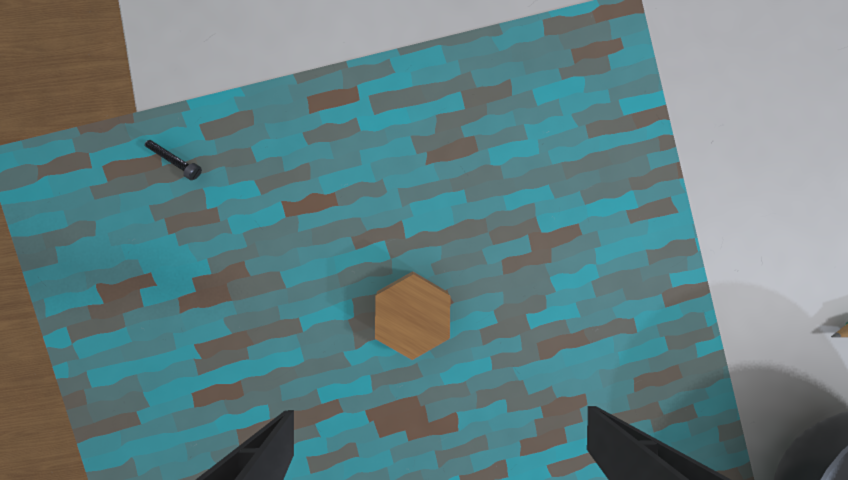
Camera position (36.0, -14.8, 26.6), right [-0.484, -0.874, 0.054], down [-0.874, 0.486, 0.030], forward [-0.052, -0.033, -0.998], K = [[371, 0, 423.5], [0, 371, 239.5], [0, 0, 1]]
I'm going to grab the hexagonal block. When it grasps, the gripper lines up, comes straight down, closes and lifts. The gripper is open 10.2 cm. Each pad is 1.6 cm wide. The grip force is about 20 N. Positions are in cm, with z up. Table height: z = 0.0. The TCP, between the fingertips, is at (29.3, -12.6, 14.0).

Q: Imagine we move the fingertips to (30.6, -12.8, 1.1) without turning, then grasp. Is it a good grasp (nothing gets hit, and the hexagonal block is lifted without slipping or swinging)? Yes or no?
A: Yes

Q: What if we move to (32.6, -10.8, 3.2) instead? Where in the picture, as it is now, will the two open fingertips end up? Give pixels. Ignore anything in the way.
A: (293, 306) and (455, 306)
